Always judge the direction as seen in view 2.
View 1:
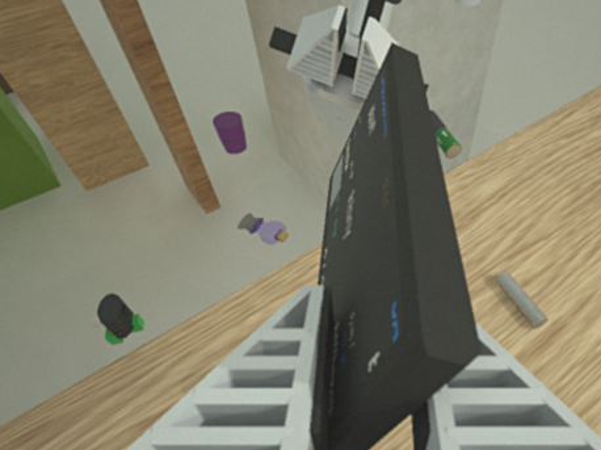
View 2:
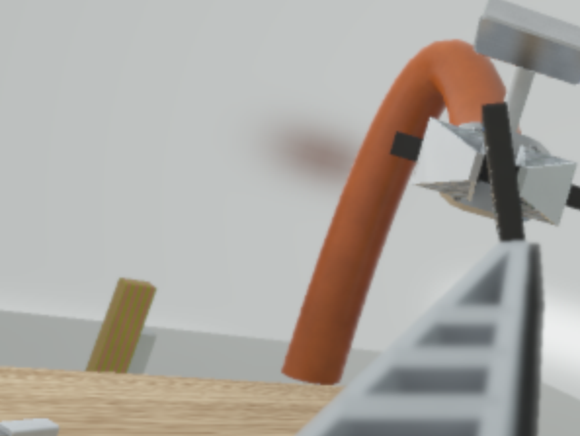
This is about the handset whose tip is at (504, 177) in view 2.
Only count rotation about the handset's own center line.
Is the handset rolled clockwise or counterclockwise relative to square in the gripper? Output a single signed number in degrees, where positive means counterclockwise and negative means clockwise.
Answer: +24.3

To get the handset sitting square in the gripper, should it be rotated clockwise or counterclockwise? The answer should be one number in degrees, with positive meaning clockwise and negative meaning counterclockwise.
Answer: +24.3

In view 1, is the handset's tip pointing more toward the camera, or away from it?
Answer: away

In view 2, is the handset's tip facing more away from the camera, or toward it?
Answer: toward
